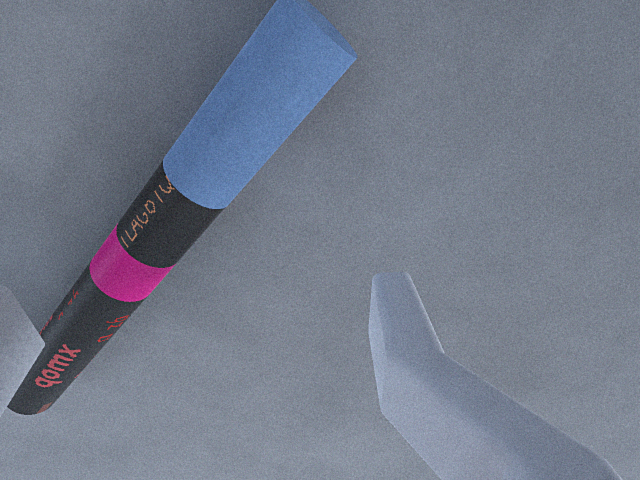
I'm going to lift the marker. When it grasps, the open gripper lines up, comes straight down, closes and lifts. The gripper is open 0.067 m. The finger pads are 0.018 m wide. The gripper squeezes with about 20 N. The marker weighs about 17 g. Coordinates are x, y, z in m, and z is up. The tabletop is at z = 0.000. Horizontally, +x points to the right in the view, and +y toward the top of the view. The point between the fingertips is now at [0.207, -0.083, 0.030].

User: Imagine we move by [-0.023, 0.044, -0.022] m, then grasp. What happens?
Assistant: A finger hits the marker on the way in.
